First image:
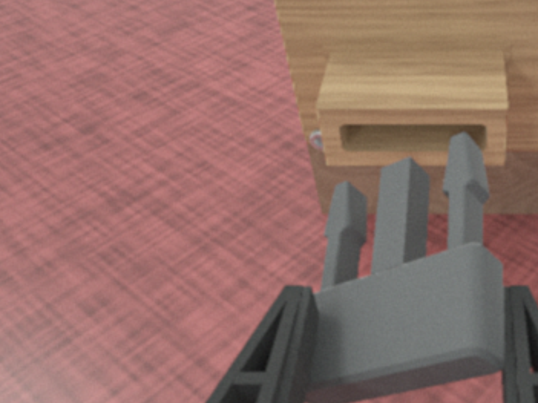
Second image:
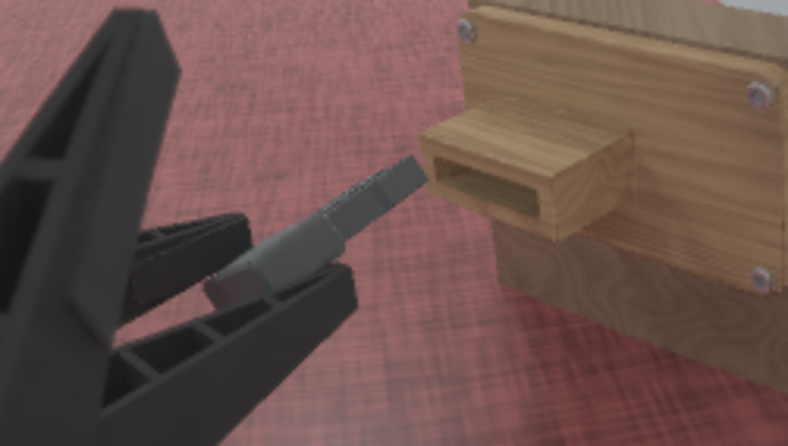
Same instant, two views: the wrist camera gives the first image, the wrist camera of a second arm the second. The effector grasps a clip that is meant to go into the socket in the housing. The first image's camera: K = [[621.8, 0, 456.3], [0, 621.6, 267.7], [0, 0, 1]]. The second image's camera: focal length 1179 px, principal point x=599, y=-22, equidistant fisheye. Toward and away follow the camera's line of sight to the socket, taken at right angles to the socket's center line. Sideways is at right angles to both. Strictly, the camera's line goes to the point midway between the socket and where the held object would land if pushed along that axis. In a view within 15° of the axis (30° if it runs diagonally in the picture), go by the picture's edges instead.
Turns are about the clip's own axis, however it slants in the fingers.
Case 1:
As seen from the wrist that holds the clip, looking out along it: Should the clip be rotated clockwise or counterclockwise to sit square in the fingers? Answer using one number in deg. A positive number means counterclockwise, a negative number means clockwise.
-31
